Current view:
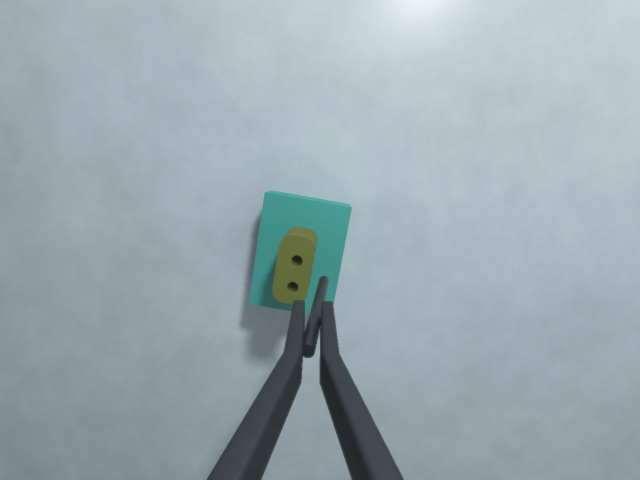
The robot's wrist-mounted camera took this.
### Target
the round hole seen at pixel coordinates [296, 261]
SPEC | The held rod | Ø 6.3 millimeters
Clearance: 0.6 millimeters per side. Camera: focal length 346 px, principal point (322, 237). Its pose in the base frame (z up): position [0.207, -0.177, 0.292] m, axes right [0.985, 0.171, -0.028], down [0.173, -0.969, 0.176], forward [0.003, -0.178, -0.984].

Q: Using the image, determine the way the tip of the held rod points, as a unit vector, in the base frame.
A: [0.05, 0.10, -0.99]
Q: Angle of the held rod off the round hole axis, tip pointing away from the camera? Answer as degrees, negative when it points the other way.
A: -6
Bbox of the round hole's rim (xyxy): [291, 255, 302, 266]
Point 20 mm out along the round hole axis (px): (293, 269)
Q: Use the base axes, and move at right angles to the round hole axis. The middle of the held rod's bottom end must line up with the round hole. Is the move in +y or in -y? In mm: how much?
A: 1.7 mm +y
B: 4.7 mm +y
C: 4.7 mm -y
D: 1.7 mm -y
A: B
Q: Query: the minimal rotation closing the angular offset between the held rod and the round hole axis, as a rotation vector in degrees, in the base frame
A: [-6, 3, 0]
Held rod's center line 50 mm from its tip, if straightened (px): (321, 312)
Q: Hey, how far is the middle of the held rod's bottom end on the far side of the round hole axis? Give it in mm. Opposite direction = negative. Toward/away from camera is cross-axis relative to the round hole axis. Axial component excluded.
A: 3.5
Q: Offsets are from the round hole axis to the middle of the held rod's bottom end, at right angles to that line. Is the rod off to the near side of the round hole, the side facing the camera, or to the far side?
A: far
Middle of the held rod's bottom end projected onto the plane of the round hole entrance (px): (324, 272)
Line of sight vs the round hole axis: 15 degrees
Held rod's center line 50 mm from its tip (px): (314, 320)
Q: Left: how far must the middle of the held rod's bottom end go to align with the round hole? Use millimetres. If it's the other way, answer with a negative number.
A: 19.8
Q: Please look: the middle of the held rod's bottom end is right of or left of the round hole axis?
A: Right
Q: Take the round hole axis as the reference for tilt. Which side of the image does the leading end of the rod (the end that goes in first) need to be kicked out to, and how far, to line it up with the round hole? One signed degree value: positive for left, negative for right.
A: 3°
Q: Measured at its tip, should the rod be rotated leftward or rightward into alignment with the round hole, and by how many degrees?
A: Leftward, 3°
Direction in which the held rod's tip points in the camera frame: [0.09, -0.26, 0.96]
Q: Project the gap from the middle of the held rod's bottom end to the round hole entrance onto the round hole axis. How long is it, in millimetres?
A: Hard to tell at this size: probably 6 to 30 mm. A closer look would help.
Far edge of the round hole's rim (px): (295, 266)
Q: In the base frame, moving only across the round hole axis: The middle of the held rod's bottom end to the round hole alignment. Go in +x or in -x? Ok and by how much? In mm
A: -x, 19.6 mm
